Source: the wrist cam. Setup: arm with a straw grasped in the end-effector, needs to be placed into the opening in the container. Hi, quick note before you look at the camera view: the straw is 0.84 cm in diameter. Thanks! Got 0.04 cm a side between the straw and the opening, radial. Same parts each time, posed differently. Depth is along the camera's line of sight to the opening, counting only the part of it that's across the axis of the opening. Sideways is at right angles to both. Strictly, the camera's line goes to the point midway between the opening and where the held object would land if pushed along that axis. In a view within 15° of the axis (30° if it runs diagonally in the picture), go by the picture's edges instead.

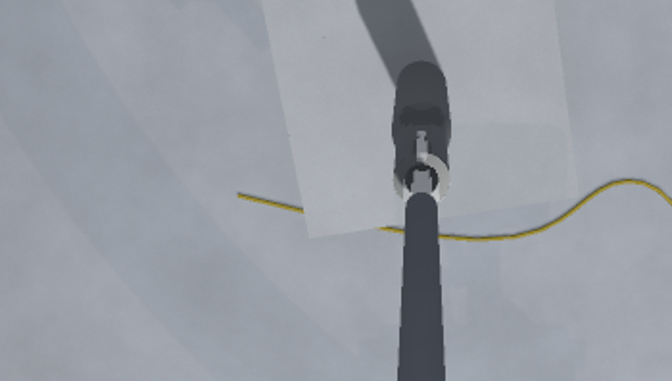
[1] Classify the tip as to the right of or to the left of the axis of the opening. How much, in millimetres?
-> 0.0 mm

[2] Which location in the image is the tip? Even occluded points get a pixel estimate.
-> (421, 207)

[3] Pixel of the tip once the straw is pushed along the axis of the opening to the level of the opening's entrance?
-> (421, 193)

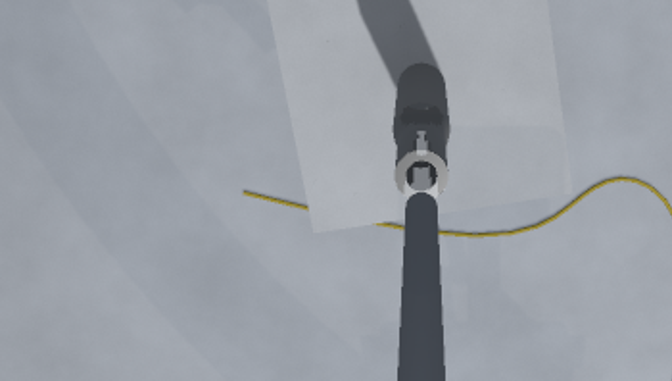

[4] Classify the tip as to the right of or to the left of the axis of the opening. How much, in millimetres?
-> 0.0 mm

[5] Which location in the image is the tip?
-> (421, 207)

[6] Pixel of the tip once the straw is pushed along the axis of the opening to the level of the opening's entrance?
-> (421, 176)

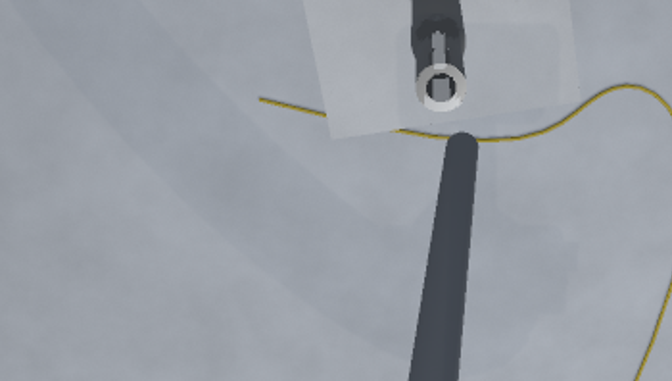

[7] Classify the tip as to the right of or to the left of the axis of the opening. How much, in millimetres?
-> right, 4.5 mm

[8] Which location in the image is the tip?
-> (462, 147)

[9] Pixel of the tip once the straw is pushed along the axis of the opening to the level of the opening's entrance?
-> (455, 86)

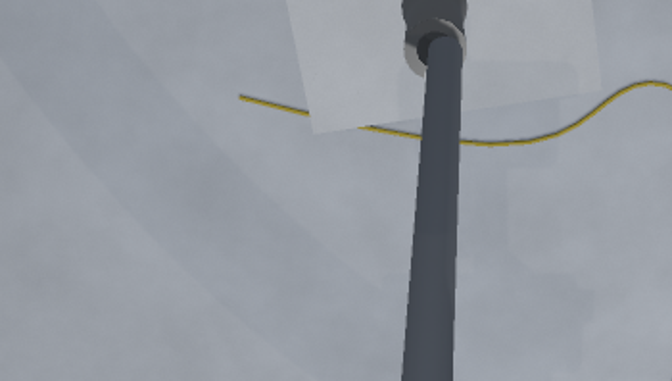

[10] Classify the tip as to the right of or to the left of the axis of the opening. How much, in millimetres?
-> right, 2.5 mm

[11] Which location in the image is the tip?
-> (445, 51)

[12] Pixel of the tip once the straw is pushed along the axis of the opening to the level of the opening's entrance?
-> (445, 48)

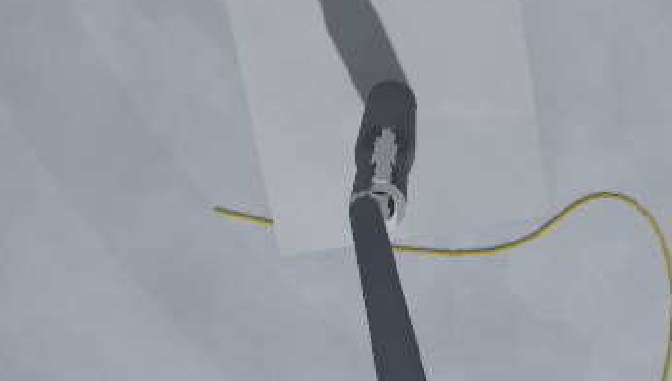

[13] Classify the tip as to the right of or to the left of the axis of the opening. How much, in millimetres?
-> left, 3.3 mm

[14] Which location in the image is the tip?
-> (365, 211)

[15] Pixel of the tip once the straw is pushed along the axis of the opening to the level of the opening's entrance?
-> (367, 197)

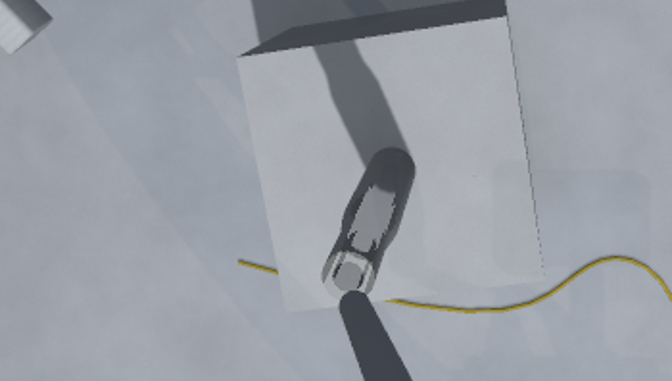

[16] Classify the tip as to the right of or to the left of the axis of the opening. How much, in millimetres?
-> right, 4.6 mm

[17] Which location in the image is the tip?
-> (354, 306)

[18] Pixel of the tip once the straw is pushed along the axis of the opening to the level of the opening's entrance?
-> (367, 271)
